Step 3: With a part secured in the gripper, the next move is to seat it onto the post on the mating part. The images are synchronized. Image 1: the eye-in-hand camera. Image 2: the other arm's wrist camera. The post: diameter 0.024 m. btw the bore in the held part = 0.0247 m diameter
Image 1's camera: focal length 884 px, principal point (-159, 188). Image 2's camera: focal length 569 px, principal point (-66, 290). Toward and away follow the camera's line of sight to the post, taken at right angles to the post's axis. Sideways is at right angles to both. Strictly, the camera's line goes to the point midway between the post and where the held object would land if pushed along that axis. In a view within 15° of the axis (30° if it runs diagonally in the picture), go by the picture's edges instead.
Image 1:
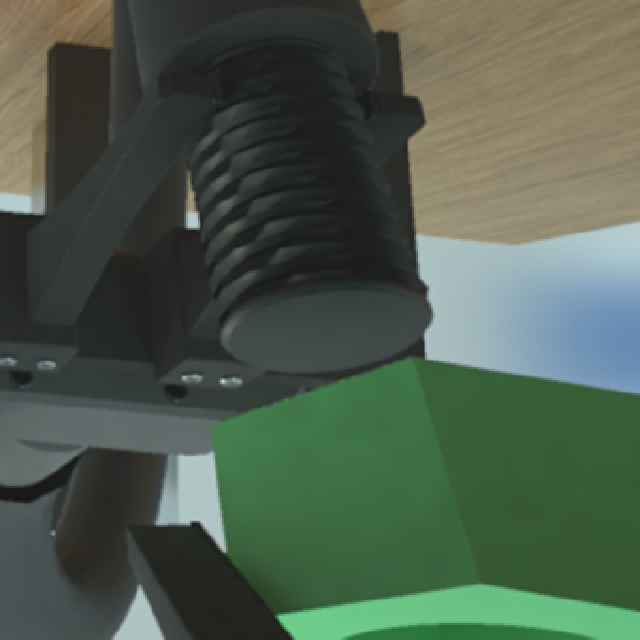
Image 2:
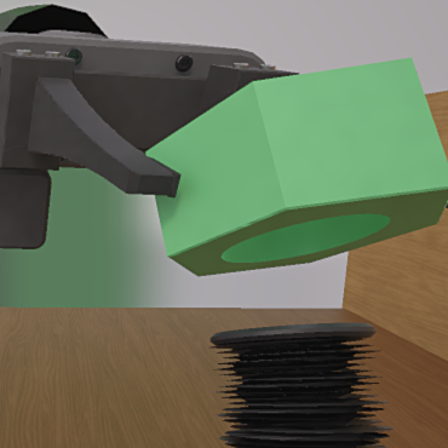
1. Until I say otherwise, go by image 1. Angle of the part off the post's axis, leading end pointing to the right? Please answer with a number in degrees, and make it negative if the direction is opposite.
+1.4
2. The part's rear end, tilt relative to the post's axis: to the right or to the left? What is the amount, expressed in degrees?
left, 1.4°
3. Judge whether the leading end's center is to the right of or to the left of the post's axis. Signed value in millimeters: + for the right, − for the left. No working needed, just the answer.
+5
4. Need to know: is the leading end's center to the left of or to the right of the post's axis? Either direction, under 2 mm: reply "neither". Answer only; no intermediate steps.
right
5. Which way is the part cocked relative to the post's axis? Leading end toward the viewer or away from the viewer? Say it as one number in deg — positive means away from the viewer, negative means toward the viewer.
+5.7
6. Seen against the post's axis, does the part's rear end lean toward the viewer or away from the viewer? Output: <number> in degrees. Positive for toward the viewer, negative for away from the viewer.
+5.7
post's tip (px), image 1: (324, 334)
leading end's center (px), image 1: (413, 457)
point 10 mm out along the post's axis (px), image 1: (346, 414)
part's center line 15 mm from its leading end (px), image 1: (453, 602)
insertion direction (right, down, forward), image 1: [0.07, -0.81, 0.58]
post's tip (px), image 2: (287, 329)
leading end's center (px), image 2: (300, 241)
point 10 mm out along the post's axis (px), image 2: (279, 270)
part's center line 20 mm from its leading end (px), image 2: (272, 135)
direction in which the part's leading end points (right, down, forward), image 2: [0.10, 0.97, -0.24]
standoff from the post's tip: 15 mm
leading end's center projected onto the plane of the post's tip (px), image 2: (312, 329)
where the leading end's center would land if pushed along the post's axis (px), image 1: (374, 331)
